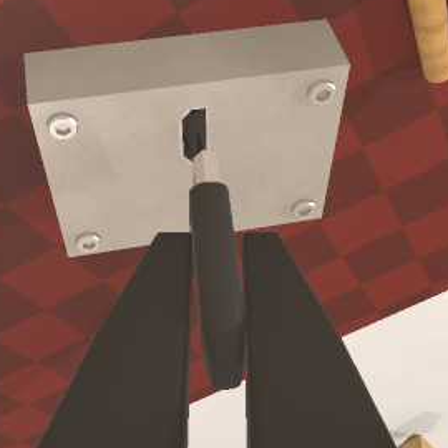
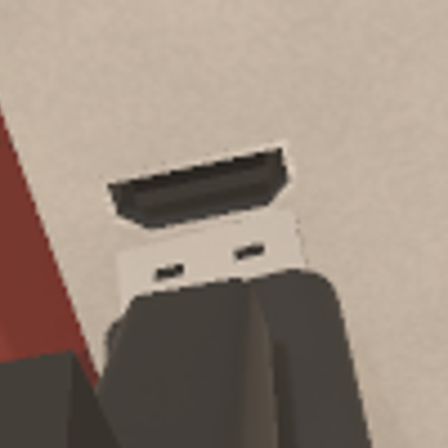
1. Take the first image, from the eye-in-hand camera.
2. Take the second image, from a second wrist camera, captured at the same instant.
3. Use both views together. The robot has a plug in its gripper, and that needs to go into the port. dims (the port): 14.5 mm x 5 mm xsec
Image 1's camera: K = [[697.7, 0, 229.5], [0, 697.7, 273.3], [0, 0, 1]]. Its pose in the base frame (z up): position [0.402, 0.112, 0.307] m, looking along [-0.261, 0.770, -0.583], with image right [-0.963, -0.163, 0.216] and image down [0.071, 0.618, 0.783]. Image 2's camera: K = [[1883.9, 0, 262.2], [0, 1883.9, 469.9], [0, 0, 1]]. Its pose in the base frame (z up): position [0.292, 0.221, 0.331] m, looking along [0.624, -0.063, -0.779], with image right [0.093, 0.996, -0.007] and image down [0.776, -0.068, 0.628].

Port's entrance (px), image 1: (194, 136)
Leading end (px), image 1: (204, 172)
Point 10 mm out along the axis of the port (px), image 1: (203, 170)
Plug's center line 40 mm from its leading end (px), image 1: (224, 352)
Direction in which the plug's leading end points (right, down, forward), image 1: [-0.11, -0.85, 0.52]
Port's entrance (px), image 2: (201, 192)
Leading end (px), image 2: (211, 250)
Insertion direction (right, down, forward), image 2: [0.01, -0.63, 0.78]
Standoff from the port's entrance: 0.0096 m
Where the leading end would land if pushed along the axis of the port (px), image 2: (214, 187)
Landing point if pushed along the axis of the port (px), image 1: (195, 140)

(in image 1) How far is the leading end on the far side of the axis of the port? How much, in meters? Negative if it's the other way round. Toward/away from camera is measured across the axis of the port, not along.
+0.0012

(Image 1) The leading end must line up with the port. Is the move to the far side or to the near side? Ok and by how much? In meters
Near side, 0.0012 m

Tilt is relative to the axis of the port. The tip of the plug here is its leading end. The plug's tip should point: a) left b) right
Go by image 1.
a

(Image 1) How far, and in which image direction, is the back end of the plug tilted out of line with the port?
7° to the left

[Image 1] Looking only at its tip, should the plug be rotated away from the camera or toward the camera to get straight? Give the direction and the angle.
Away from the camera, 4°
